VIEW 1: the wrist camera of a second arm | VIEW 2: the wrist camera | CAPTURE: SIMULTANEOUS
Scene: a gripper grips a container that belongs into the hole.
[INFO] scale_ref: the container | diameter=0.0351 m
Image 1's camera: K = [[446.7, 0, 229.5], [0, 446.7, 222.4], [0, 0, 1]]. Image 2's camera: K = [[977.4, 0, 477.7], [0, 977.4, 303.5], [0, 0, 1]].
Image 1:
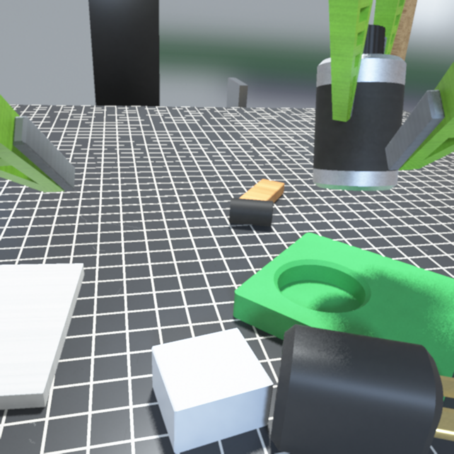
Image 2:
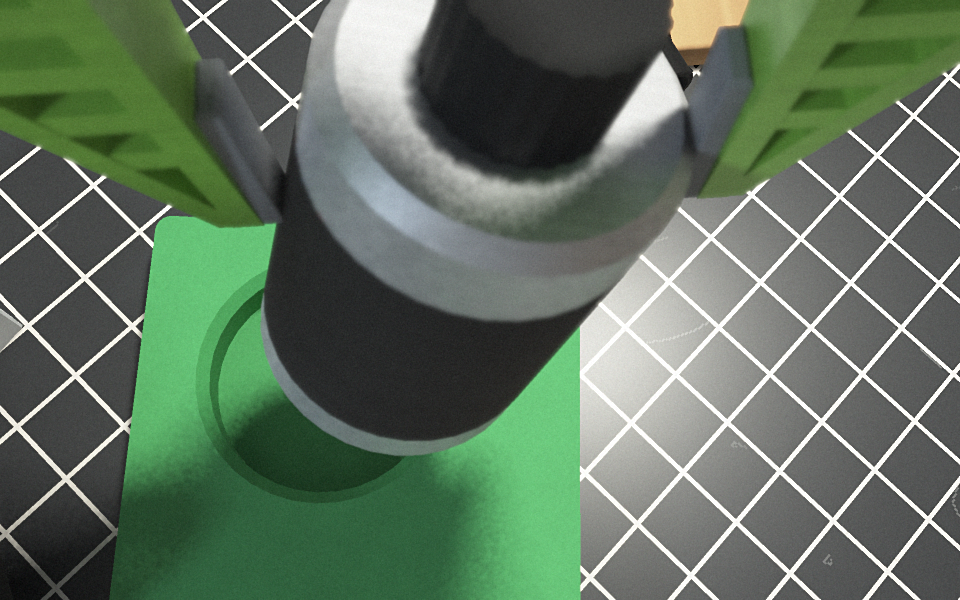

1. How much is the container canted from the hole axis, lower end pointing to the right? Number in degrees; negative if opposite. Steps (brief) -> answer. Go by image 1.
Lower end at [353, 186]
50 mm back along its center line: [360, 65]
If it were straight, that would be at [376, 64]
The difference has a component of 15.8 px to the left
At about 2.6 px/mm, that's 15.8 / 2.6 = 6.1 mm
Its tail end leans asin(6.1 / 50) = 7° that way, so its lower end points to the right
=> +7

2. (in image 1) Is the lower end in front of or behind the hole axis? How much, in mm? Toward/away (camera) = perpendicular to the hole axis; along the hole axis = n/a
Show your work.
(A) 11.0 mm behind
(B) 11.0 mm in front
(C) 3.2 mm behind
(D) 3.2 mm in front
Image 1: lower end at [353, 186], hole at [321, 283]
Image 2: lower end at [396, 330], hole at [324, 375]
Let g be the gap along the axis, d the offset away from image 1's camera, and s the offset to the right in image 1
s ≈ 6.2 mm
In image 1 it looks 43.4 mm out along the axis: 0.85 g + 0.52 d - 0.01 s = 43.4
In image 2 it looks 10.6 mm across the axis (right is positive): 1.0 d - 0.07 s = 10.6
Solving: g = 44.4 mm, d = 11.0 mm
=> A

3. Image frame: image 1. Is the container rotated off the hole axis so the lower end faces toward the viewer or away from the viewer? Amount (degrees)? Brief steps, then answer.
If it were straight, the container would be seen about 71° from end-on
It's seen about 84° from end-on
Its tail end leans 84 - 71 = 13° away from the viewer, so its lower end points toward the viewer
=> toward, 13°
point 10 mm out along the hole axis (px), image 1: [324, 264]
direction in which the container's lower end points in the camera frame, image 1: [-0.01, 0.98, 0.18]
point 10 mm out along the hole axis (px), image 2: [320, 362]
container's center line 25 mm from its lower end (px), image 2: [441, 236]
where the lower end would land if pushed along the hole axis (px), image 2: [394, 392]
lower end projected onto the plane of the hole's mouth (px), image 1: [337, 274]
